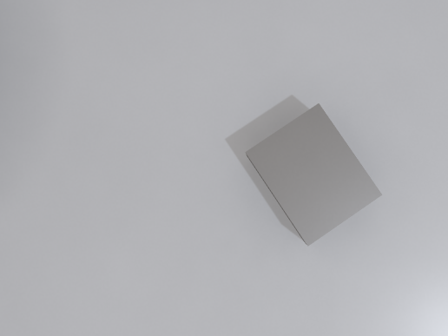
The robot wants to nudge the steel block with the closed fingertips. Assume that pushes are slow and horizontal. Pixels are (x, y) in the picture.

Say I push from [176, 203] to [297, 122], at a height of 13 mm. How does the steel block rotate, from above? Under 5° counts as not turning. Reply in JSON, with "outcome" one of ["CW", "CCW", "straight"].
{"outcome": "CW"}
